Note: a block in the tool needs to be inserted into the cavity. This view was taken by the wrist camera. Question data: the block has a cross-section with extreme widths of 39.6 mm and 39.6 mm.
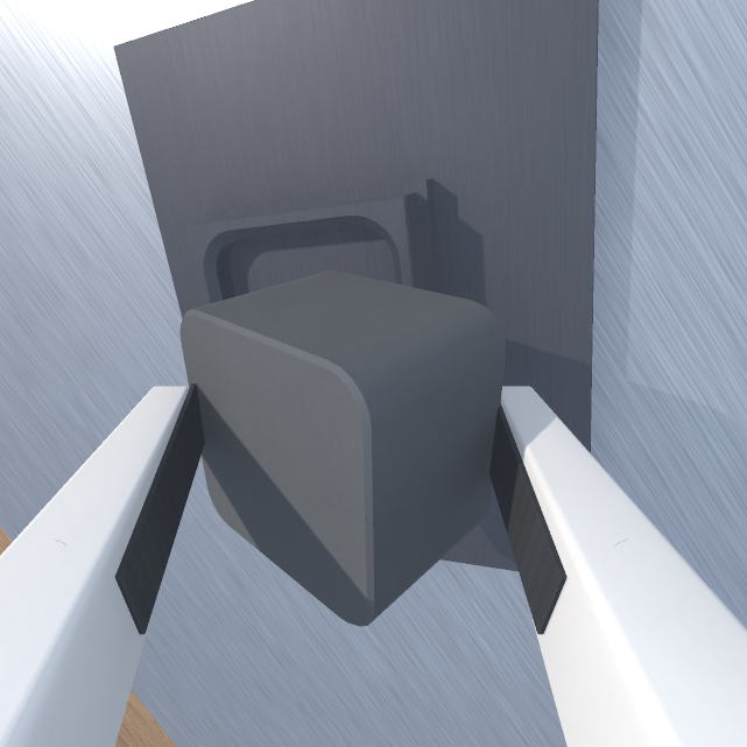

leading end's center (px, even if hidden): (398, 393)
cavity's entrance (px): (304, 332)
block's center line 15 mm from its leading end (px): (337, 426)
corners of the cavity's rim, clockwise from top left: (204, 242), (385, 222), (408, 423), (243, 415)
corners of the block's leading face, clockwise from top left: (318, 268), (507, 311), (485, 529), (328, 445)
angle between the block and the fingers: 46°
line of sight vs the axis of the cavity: 32°
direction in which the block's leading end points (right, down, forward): [0.71, -0.33, 0.63]
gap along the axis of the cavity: 15.7 mm
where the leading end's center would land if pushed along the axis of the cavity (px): (421, 362)
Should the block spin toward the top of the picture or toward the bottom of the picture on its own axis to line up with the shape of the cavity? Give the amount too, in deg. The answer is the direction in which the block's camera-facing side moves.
8° up
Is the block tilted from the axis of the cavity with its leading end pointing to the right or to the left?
right
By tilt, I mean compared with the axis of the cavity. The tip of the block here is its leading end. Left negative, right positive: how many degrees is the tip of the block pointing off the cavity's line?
23°
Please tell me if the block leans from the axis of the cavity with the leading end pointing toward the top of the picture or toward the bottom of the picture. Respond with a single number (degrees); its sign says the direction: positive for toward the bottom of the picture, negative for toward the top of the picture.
-3
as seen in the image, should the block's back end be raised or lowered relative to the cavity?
it should be raised.
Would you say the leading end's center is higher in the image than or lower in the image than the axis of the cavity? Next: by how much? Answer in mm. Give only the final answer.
3.0 mm lower
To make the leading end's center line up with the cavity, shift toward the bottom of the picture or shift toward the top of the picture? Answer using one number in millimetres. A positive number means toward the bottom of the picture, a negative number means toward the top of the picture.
-3.0
